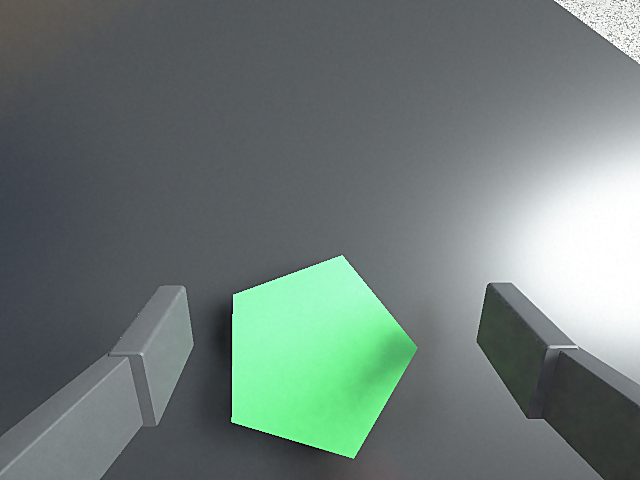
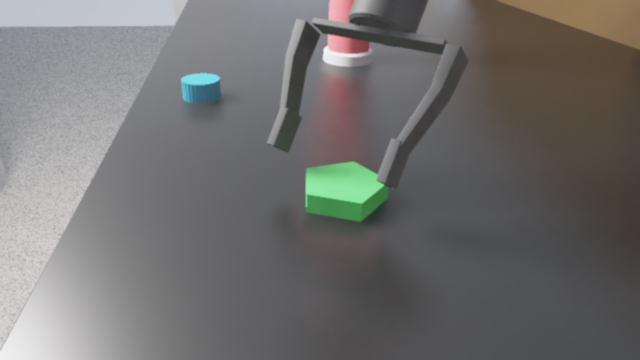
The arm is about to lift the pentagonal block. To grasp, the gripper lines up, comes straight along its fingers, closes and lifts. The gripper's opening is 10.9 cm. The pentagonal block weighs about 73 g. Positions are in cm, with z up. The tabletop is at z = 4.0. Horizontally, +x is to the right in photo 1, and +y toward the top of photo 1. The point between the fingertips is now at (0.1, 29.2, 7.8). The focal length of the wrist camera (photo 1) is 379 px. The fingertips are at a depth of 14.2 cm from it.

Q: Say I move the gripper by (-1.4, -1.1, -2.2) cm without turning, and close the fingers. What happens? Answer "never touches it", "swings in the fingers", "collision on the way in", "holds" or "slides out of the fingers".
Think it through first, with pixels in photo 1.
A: Open fingertips: (171, 346) and (429, 342)
Their height above the table: 1.6 cm
Way in: clear.
The fingers overlap it by 1.2 cm from their tips.
Width at the pads: 7.6 cm
Once gripped, the pads press on it head-on.
Weight: about 73 g
Center of mass: (315, 351)
The pads can hold that.
Answer: holds

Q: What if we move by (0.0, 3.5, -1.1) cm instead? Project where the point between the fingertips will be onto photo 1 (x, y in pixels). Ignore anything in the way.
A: (334, 232)

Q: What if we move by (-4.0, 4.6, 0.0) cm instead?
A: (234, 198)

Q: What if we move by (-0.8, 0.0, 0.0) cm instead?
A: (315, 315)
